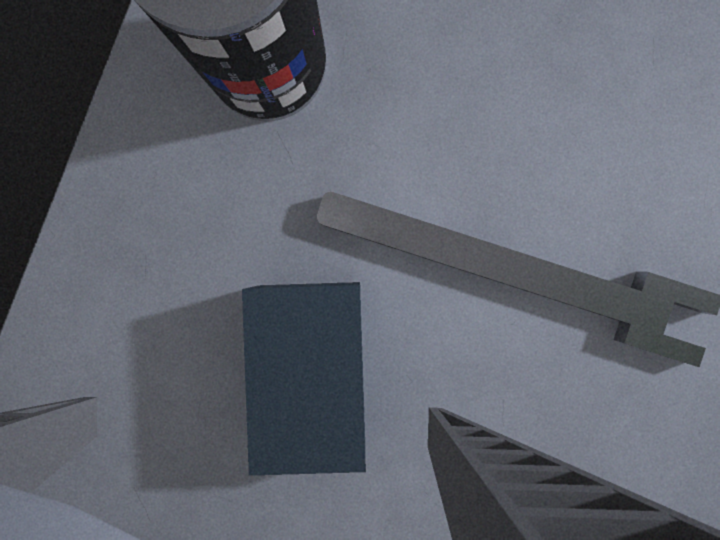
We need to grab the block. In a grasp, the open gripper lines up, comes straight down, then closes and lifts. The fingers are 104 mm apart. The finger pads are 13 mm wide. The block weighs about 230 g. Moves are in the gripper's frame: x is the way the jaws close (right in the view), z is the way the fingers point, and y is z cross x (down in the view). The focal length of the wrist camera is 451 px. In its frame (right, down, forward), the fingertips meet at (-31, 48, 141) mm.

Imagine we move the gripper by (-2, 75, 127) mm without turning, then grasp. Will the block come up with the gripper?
No

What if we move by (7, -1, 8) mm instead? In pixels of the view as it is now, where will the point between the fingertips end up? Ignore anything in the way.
(288, 411)

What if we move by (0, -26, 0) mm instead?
(264, 338)
